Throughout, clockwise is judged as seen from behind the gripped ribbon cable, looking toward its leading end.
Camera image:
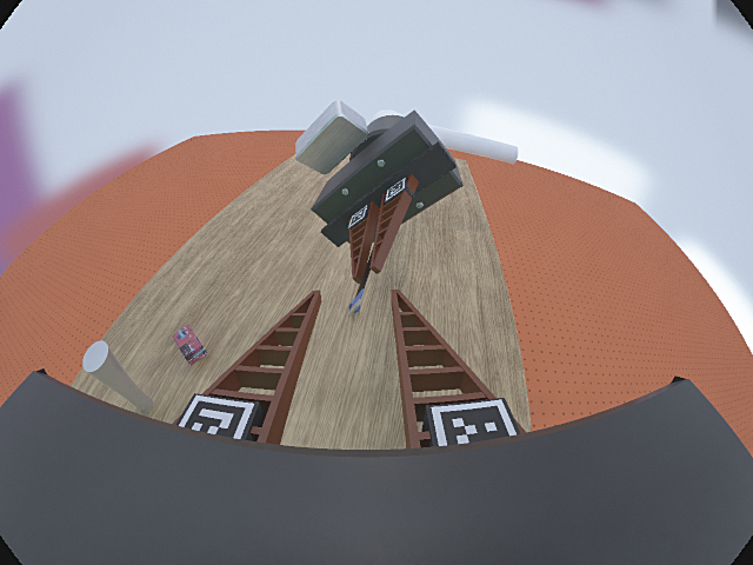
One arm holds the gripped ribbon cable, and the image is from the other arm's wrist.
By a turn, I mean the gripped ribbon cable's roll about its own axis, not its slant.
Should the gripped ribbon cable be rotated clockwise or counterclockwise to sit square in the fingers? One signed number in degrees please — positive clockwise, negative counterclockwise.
-20
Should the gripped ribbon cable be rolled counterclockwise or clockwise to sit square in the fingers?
Counterclockwise
